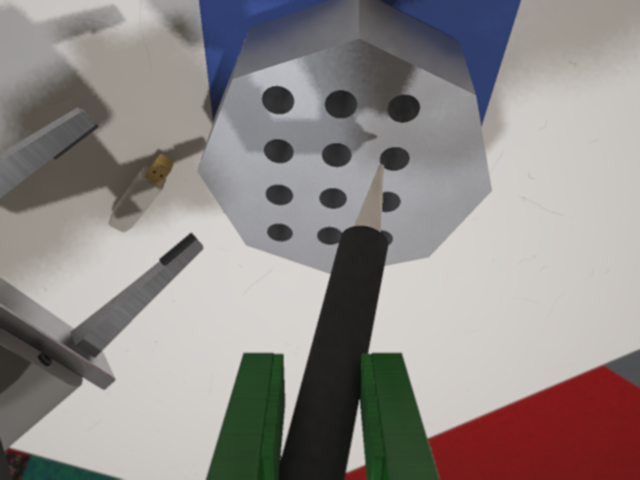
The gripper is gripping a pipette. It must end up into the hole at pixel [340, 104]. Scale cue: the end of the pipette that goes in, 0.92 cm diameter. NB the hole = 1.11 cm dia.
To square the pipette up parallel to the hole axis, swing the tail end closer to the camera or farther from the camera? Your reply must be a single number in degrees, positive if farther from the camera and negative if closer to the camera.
-3
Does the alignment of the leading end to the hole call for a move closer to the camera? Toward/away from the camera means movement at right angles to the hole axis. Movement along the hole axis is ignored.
yes
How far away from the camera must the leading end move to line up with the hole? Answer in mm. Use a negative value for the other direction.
-14
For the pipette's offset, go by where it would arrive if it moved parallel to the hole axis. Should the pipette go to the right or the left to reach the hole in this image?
The left
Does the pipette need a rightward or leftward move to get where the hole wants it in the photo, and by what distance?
Leftward, 13 mm
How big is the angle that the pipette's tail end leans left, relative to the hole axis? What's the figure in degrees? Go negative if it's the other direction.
+10
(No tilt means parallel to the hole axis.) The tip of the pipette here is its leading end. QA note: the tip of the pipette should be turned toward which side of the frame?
Left
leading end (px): [381, 166]
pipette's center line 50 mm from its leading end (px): [354, 286]
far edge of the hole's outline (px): [341, 118]
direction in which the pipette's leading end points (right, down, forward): [0.22, -0.74, 0.64]
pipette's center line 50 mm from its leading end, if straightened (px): [387, 282]
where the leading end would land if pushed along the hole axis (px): [379, 138]
